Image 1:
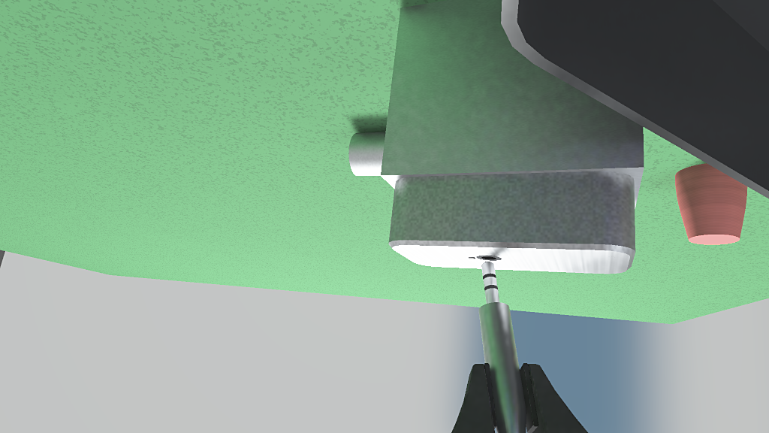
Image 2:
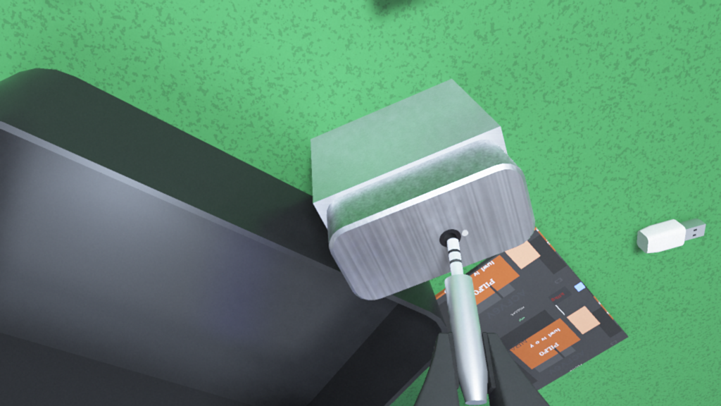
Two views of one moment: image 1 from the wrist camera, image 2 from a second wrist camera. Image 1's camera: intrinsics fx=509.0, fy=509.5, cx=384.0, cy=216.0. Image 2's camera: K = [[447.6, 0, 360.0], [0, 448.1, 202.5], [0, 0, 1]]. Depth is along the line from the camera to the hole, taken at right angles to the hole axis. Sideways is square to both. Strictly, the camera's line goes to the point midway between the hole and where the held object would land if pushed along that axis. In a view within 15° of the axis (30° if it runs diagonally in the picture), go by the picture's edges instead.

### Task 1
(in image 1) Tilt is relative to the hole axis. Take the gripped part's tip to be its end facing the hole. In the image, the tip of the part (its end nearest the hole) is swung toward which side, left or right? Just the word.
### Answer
left
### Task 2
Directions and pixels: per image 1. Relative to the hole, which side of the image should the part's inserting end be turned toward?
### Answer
Right
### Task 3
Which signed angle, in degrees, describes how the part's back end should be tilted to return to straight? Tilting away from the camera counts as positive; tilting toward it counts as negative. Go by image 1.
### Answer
+21°
